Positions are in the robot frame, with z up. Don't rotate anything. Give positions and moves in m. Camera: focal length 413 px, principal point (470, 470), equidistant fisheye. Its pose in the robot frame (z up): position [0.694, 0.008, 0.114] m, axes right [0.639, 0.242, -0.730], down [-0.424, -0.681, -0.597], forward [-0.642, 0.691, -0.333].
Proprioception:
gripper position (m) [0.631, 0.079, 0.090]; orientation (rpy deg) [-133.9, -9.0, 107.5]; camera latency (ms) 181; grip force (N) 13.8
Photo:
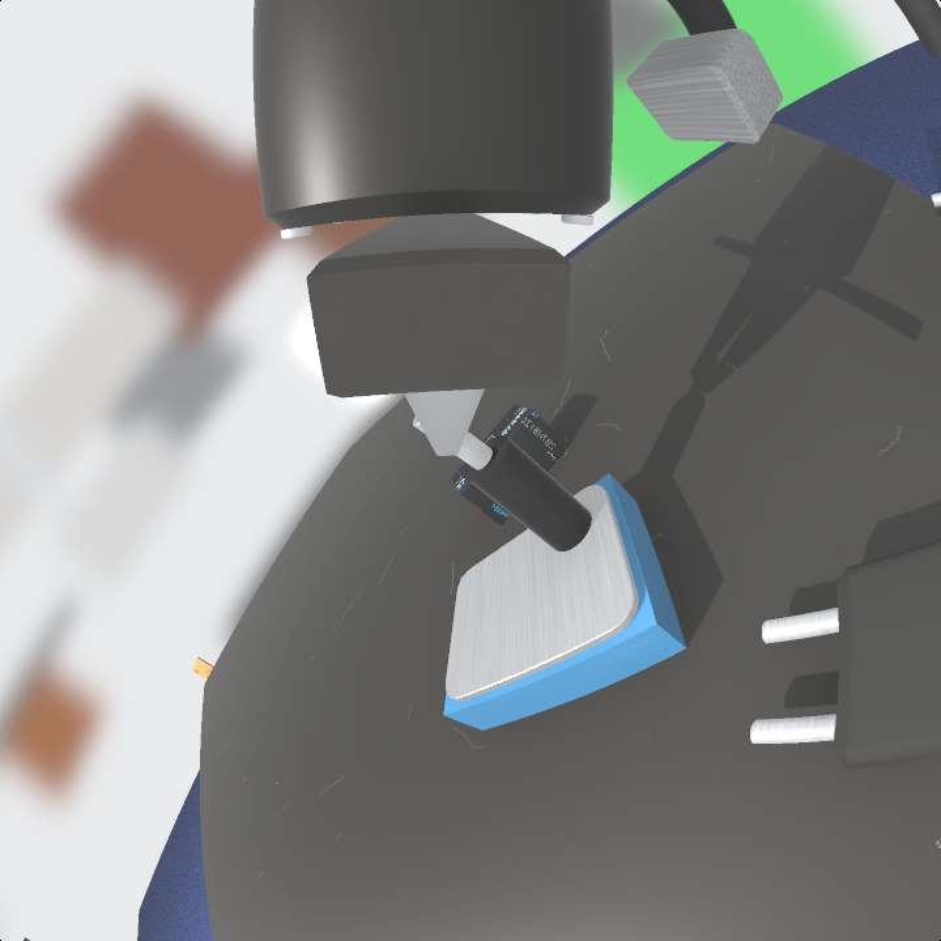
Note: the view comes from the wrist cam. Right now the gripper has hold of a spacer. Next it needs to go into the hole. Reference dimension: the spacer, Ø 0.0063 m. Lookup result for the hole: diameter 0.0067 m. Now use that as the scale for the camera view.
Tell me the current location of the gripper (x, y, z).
[0.631, 0.079, 0.090]

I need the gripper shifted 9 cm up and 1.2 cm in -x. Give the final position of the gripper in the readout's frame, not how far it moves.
[0.619, 0.079, 0.180]
